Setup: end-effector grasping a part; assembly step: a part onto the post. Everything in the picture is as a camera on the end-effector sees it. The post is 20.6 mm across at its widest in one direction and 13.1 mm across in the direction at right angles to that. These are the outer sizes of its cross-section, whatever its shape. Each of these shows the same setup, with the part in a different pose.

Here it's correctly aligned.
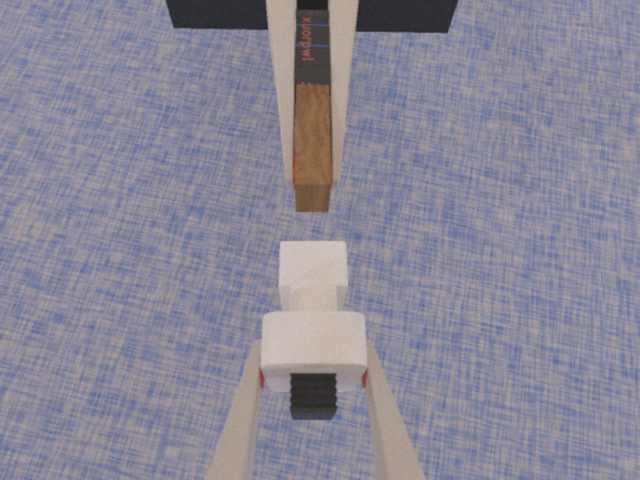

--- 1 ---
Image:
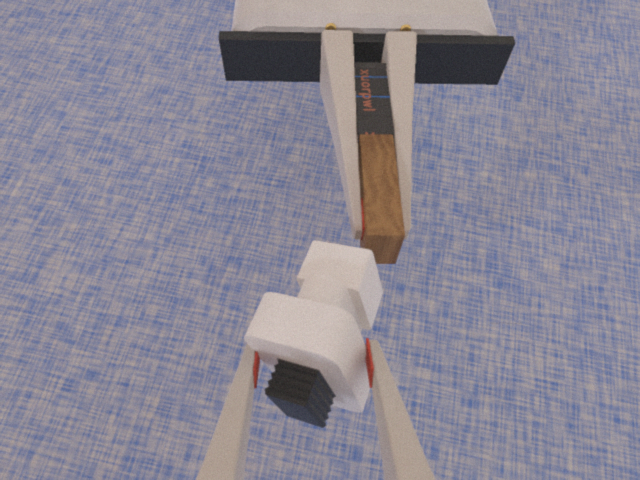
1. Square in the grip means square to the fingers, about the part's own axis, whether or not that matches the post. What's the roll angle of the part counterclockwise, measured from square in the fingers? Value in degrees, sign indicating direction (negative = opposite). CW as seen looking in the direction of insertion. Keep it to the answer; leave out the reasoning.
16

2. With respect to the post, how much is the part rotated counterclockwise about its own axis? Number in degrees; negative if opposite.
16

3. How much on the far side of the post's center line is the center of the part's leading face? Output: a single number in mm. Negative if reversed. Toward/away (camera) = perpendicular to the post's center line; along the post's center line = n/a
0.3

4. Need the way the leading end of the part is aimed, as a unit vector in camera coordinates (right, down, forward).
[0.34, -0.80, 0.49]

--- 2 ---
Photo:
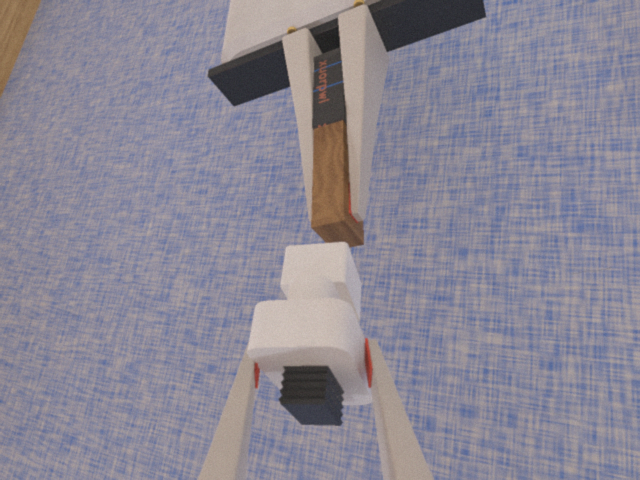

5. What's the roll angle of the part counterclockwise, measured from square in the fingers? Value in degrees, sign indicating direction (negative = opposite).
15

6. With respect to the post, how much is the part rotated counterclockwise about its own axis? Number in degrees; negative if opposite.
-11

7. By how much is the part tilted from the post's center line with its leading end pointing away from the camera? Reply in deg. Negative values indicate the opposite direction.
7

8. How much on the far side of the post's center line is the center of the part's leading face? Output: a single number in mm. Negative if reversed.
-1.4

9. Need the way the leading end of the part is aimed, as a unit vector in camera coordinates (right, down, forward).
[0.08, -0.82, 0.57]

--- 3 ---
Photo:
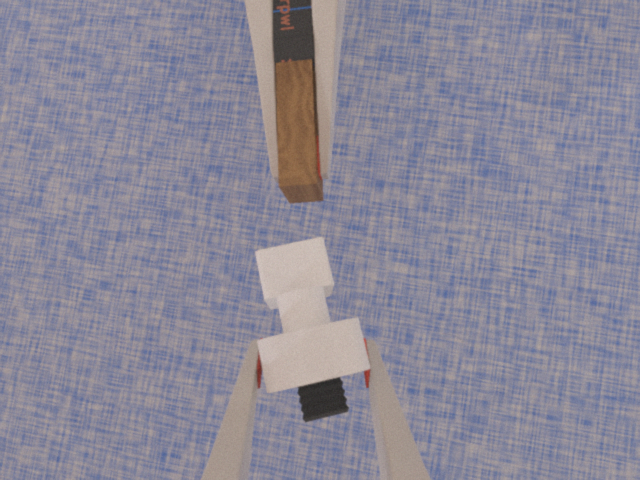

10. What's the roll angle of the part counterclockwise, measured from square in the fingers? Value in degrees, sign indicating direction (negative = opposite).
0

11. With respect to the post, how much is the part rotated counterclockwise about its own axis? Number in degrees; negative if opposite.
-9

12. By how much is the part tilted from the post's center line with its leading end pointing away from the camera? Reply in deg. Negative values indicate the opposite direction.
2

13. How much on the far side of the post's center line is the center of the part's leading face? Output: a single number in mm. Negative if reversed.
-3.7

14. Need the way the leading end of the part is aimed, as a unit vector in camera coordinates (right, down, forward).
[-0.22, -0.95, 0.24]
